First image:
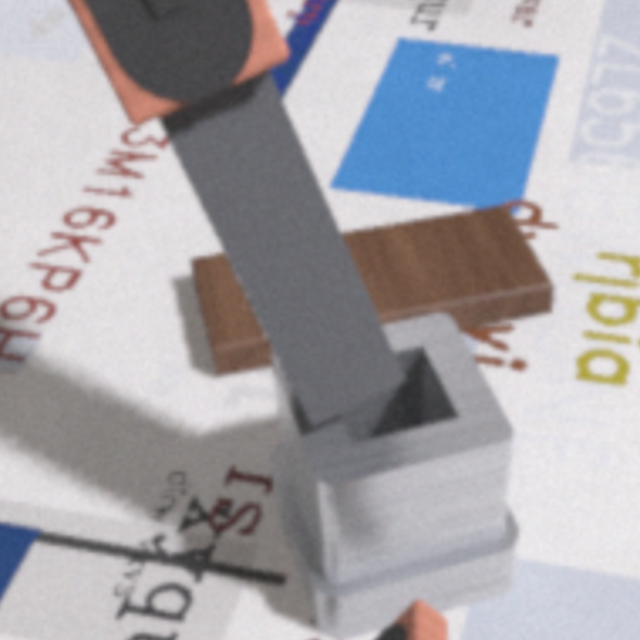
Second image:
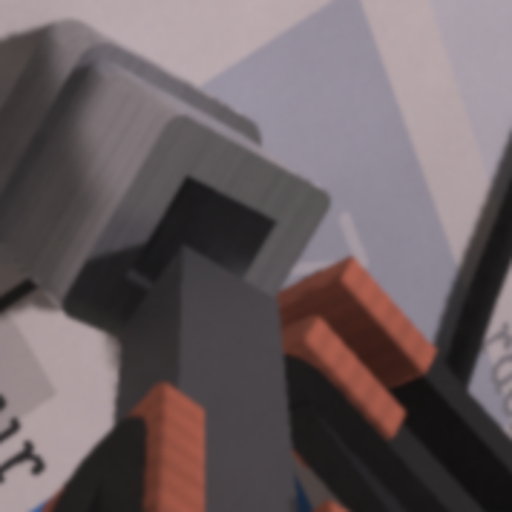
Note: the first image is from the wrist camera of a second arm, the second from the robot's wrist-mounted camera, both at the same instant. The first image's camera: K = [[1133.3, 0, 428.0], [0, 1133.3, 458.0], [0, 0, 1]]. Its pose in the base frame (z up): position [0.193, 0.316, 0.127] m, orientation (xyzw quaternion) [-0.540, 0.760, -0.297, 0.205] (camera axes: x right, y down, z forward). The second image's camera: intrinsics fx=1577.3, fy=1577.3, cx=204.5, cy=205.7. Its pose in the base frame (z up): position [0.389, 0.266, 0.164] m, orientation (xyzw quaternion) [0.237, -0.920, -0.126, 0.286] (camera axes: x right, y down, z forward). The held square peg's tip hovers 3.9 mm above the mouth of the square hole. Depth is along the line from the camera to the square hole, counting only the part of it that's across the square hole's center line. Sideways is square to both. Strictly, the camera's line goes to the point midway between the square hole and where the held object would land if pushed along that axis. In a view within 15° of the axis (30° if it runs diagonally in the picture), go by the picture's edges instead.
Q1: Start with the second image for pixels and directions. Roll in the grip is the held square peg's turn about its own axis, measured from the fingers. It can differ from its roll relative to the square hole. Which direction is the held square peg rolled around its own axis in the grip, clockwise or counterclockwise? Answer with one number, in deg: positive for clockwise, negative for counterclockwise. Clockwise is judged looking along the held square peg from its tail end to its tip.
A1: -7
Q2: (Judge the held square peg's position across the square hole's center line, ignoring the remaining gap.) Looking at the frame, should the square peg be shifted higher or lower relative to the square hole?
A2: Higher
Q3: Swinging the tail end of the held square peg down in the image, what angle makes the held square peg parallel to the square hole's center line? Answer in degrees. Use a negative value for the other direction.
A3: -20
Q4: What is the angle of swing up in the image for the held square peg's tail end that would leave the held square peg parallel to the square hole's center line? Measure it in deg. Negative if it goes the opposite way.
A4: 20
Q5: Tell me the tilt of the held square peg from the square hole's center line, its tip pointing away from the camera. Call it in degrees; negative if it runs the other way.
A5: 20
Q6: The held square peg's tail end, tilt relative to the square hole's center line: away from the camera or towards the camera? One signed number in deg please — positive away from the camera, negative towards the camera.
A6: -20
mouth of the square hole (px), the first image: (389, 392)
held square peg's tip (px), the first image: (348, 386)
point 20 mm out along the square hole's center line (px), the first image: (386, 263)
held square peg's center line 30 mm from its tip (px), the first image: (237, 151)
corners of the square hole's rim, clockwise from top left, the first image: (320, 369), (423, 345), (460, 417), (352, 444)
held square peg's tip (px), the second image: (200, 314)
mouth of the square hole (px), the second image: (200, 252)
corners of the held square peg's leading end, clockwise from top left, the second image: (183, 244), (278, 299), (216, 382), (122, 329)
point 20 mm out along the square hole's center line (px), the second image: (295, 332)
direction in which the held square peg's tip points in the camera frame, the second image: [0.00, -0.40, 0.92]
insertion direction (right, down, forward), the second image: [-0.47, -0.37, 0.81]
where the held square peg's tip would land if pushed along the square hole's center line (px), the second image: (183, 299)
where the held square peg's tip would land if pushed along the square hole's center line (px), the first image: (349, 409)
